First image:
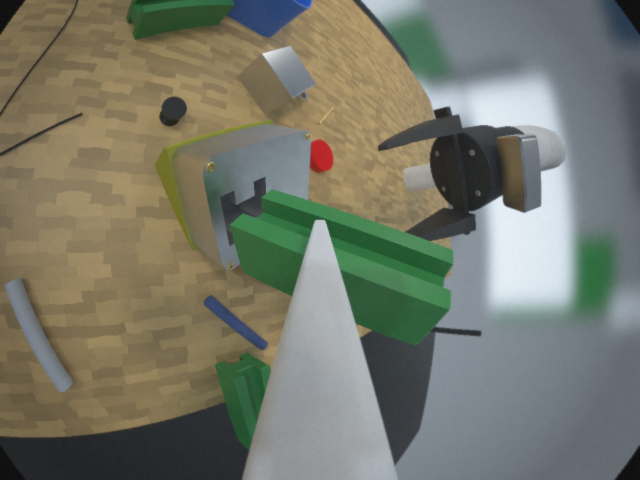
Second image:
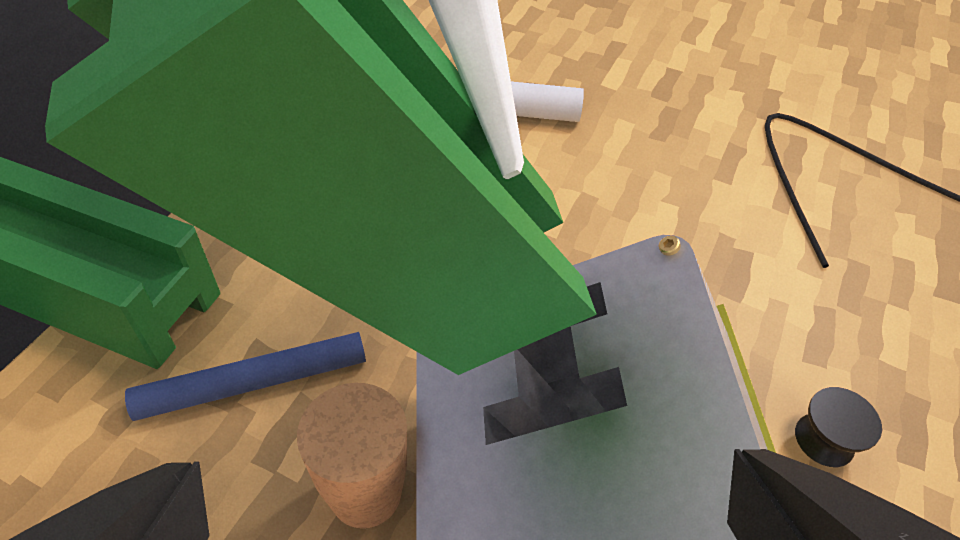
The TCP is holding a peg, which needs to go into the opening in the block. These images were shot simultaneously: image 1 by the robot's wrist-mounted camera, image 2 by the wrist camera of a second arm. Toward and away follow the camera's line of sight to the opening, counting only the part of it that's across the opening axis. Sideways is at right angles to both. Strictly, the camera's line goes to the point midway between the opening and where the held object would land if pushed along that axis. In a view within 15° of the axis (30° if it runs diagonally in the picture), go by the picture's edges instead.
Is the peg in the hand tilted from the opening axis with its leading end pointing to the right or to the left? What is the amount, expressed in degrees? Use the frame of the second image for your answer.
right, 6 deg

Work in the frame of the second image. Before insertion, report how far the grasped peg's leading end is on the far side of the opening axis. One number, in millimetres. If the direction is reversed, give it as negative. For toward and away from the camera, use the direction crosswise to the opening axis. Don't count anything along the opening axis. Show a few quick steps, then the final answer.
The second image: leading end at (508, 282), opening at (545, 360)
The first image: leading end at (254, 230), opening at (246, 211)
Let g be the gap along the axis, d the offset away from the second image's camera, and s the offset to the right in the second image
s ≈ 5.7 mm
In the second image it looks 21.6 mm out along the axis: 0.59 g + 0.81 d - 0.02 s = 21.6
In the first image it looks 9.7 mm out along the axis: 0.73 g - 0.23 d - 0.65 s = 9.7
Solving: g = 21.8 mm, d = 10.9 mm
So: 10.9

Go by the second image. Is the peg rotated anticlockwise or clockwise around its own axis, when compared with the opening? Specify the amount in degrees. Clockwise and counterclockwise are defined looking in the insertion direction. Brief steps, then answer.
Across its leading end, its midline runs from (449, 310) to (570, 253)
Matched to the opening, that would run from (449, 305) to (572, 258)
So it's rolled about 5° anticlockwise
So: anticlockwise, 5 deg

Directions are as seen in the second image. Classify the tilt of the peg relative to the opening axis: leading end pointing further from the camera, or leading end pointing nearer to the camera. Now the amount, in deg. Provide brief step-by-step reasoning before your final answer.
If it were straight, the peg would be seen about 43° from end-on
It's seen about 35° from end-on
Its back end leans 43 - 35 = 8° nearer to the camera, so its leading end points further from the camera
So: further, 8 deg
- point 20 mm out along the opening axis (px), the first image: (266, 221)
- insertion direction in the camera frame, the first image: [-0.82, -0.39, 0.42]
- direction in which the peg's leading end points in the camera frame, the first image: [-0.90, -0.33, 0.28]
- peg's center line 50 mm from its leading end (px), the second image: (404, 190)
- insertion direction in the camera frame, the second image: [0.45, 0.55, 0.71]
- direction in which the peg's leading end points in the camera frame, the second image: [0.46, 0.40, 0.79]
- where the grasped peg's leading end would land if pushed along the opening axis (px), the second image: (541, 323)
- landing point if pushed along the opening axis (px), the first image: (233, 218)
